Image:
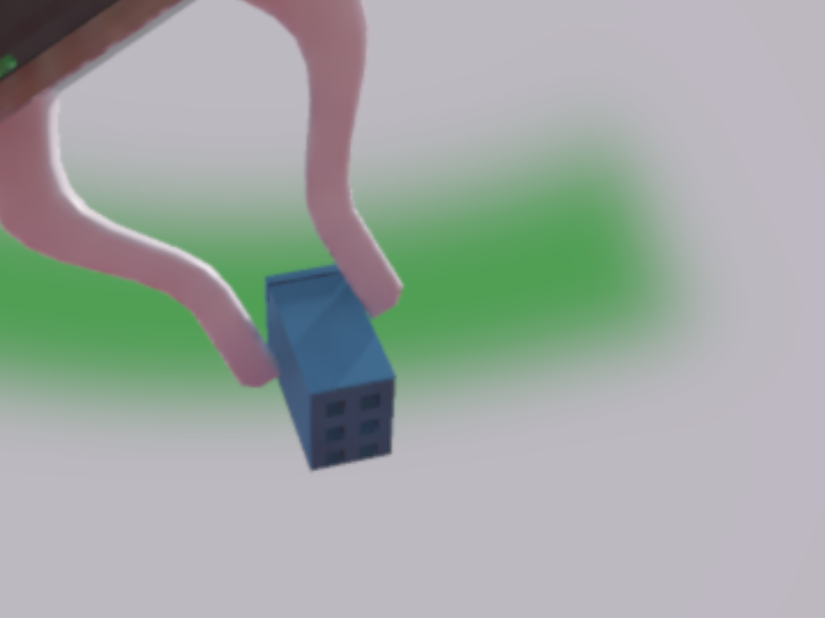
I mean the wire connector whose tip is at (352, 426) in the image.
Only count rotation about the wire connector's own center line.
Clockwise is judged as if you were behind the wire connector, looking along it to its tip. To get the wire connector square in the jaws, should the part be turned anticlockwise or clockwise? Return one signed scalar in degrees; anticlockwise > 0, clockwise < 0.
-28

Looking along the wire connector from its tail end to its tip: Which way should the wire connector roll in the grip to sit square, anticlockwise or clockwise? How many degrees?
Clockwise, 28°
